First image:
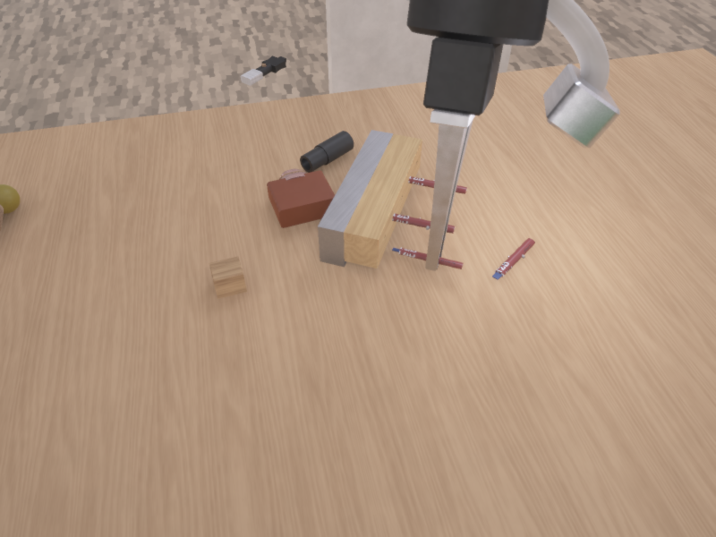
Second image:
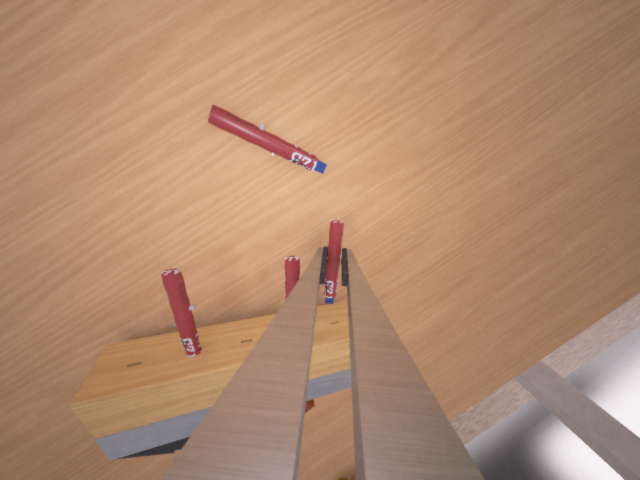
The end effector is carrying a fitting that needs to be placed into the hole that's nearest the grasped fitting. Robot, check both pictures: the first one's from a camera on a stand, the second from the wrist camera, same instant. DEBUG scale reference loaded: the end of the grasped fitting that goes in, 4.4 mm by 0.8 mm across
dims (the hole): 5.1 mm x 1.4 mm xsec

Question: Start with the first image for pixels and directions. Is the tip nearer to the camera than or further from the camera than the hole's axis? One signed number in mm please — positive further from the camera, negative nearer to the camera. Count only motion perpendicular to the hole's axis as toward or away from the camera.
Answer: 6.0

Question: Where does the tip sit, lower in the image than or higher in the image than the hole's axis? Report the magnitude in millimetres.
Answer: 5.8 mm lower

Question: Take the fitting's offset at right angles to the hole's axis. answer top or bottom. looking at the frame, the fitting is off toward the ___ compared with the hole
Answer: bottom

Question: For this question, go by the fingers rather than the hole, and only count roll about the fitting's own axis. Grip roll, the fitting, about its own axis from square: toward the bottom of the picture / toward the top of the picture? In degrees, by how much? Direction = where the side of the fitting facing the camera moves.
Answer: Can't tell exactly from this view: somewhere between 27° up and 7° down. I'd look again from closer, or from another side.

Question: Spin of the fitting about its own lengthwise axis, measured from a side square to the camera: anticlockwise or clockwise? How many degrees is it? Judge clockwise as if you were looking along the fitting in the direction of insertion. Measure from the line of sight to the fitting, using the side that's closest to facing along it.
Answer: Unclear from this view: somewhere between 31° clockwise and 36° anticlockwise. A closer look or another angle would help.

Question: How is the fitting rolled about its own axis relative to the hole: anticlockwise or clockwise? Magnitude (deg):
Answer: Can't tell exactly from this view: somewhere between 43° clockwise and 9° clockwise. A closer look or another angle would help.

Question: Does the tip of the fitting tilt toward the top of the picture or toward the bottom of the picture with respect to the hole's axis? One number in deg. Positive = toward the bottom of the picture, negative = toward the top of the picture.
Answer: -1

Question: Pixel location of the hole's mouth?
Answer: x=384, y=237

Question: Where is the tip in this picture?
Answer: x=392, y=249

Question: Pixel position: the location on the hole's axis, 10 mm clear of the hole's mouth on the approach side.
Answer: x=399, y=241

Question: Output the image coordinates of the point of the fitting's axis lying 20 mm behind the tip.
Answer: x=422, y=256

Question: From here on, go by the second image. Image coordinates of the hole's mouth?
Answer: x=334, y=322

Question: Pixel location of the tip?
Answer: x=329, y=303

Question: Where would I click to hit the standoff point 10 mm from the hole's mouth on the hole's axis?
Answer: x=335, y=307

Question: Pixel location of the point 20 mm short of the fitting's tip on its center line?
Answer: x=332, y=270

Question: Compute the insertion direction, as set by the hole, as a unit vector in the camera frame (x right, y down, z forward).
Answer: [-0.05, 0.90, 0.43]

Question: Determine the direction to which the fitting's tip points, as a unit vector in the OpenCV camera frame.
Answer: [-0.06, 0.91, 0.42]

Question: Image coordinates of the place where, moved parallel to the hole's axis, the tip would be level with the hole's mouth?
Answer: x=328, y=311

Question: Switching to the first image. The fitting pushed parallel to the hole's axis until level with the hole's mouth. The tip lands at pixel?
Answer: x=384, y=247

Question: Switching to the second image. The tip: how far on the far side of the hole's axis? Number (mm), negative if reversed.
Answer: 7.5

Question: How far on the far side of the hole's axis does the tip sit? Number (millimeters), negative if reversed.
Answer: 7.5
